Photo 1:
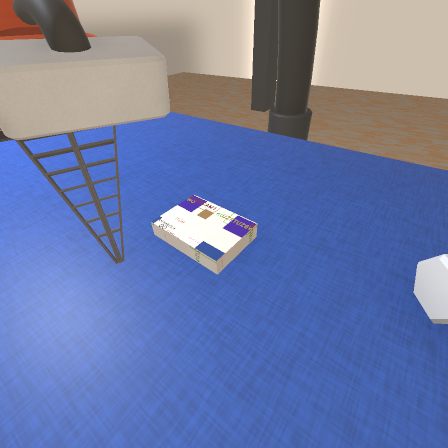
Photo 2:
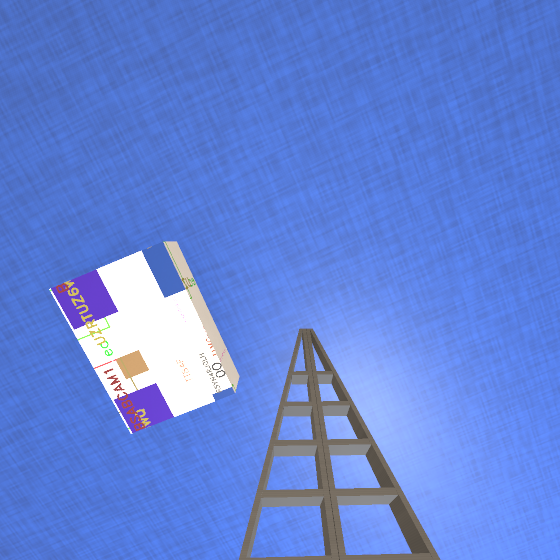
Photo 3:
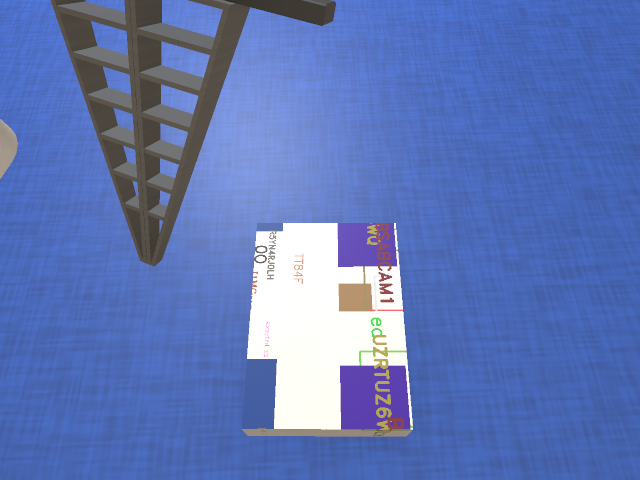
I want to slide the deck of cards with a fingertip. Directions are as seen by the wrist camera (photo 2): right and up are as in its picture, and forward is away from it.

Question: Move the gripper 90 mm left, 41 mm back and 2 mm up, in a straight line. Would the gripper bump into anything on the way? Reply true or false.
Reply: false

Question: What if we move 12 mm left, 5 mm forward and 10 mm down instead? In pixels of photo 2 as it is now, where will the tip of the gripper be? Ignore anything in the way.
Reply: (283, 347)

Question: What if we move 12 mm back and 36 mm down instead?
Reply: (307, 406)
